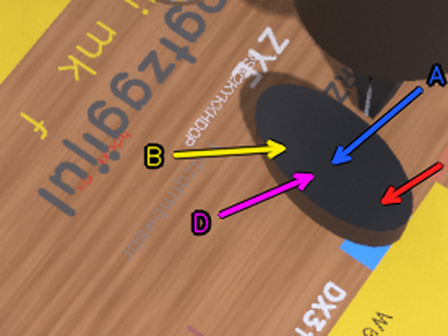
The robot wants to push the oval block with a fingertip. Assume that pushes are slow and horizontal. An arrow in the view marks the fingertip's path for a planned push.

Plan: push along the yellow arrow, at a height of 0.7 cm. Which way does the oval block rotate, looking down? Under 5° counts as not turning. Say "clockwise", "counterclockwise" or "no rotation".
clockwise
